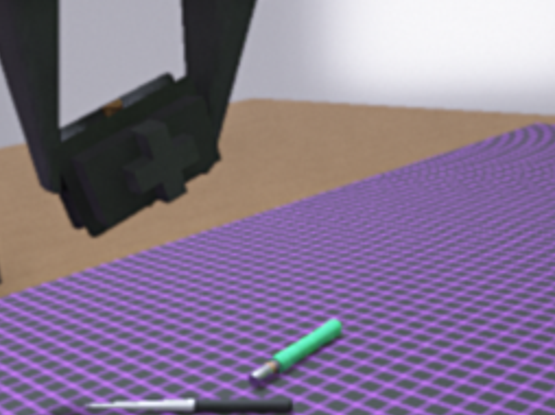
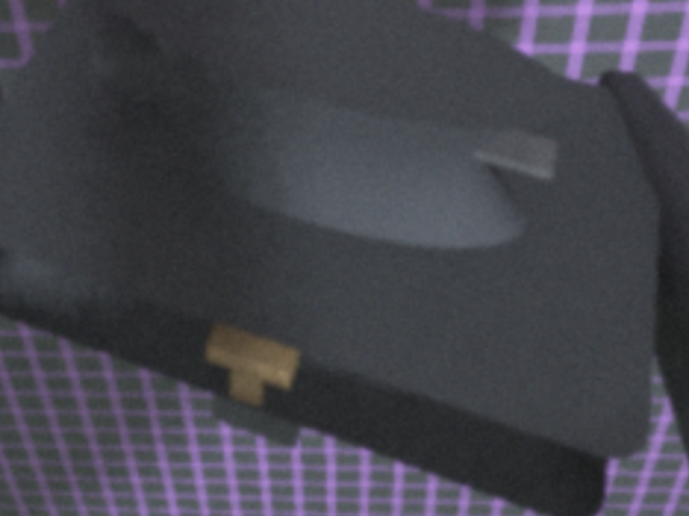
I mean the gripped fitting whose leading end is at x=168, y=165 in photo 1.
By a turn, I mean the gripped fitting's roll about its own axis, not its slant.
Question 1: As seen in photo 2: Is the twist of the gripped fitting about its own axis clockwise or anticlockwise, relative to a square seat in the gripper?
Clockwise

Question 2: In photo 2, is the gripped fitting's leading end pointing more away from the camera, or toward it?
Away
